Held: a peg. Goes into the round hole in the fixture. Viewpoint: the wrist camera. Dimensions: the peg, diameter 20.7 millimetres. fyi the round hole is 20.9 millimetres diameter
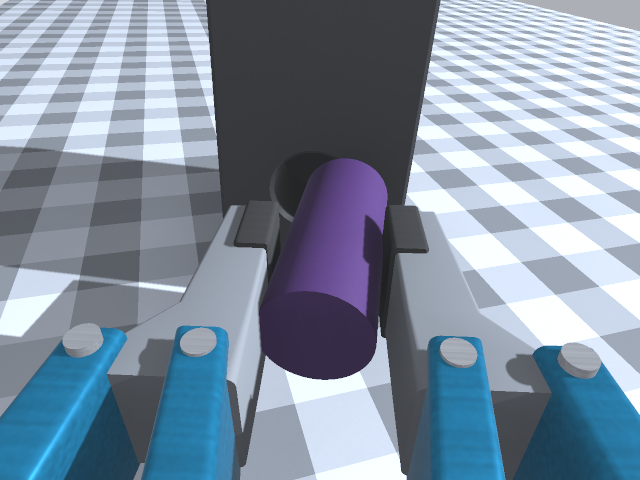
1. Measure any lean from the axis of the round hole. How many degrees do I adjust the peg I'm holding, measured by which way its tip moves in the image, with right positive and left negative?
-7°
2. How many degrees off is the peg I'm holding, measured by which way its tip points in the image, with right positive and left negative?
7°
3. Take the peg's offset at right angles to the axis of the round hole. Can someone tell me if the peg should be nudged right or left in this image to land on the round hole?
It should be nudged left.
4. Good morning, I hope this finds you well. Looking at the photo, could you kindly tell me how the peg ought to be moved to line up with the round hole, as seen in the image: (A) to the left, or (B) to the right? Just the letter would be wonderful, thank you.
A
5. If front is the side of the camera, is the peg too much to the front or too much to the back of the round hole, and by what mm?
Too much to the front, 2 mm.
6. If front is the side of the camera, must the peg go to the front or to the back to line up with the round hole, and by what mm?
To the back, 2 mm.
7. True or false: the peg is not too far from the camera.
True
